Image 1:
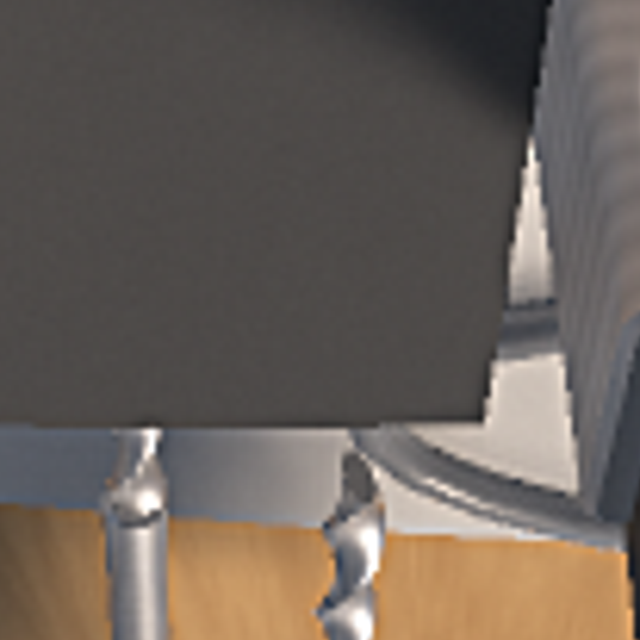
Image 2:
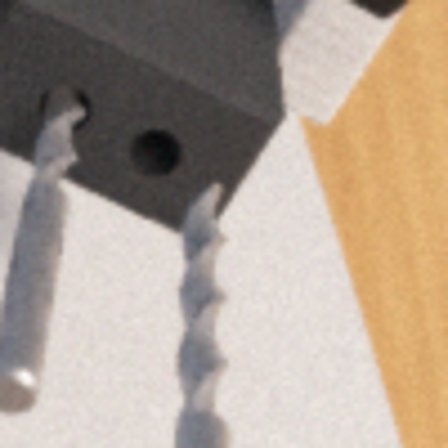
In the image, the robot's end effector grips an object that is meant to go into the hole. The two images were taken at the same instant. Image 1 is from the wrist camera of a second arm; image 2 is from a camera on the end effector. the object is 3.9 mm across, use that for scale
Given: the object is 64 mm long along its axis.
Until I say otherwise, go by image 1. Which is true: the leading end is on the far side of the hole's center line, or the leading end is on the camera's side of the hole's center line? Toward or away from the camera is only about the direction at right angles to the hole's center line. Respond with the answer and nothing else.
Camera's side
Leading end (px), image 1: (358, 476)
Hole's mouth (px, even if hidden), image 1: (302, 304)
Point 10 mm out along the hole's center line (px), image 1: (296, 412)
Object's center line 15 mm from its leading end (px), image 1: (345, 608)
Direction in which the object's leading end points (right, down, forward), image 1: [0.00, -0.73, -0.68]
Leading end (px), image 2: (204, 200)
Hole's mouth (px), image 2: (155, 153)
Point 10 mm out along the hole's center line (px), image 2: (152, 200)
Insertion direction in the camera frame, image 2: [0.01, -0.66, 0.75]
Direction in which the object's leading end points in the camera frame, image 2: [0.01, -0.66, 0.75]
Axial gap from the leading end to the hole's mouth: 12 mm
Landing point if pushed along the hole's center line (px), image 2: (205, 142)
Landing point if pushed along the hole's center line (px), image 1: (370, 351)
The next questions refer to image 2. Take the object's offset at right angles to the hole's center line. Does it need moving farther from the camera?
Yes.
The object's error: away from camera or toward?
Toward the camera.
